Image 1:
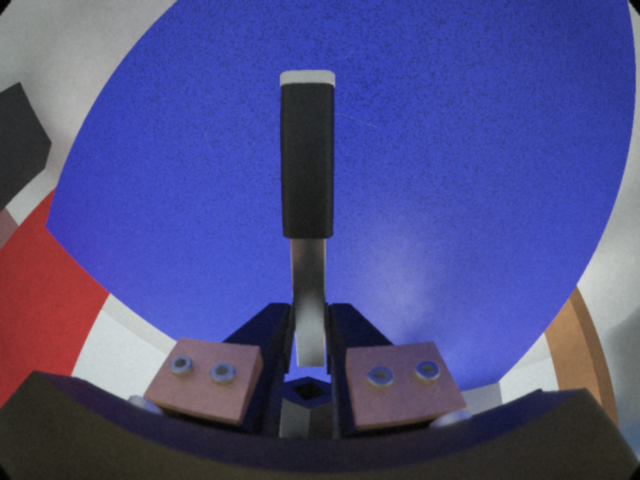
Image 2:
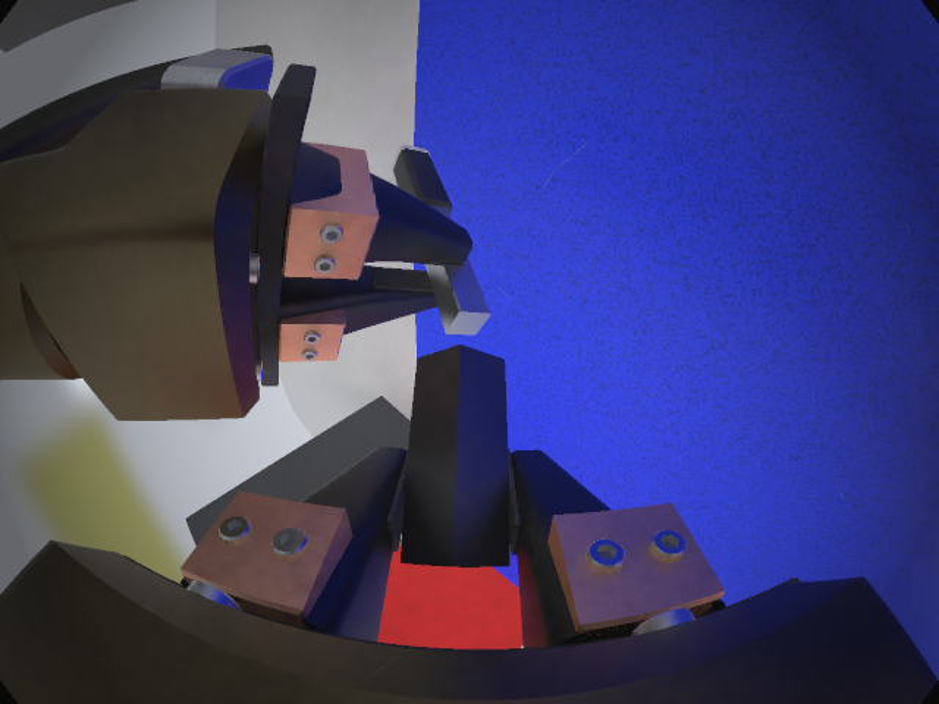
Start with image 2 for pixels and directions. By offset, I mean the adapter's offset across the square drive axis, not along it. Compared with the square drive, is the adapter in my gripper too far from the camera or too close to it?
It's too close to the camera.

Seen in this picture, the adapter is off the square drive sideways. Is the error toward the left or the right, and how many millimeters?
Toward the left, 5 mm

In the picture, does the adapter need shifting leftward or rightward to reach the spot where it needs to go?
It needs shifting rightward.

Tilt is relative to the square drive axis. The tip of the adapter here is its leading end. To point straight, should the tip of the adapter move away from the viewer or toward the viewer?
toward

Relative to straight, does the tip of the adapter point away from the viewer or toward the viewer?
away

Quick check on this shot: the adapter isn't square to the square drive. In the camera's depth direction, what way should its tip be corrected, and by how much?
Toward the camera, 6°

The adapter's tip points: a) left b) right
b

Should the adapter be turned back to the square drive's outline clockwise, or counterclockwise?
counterclockwise
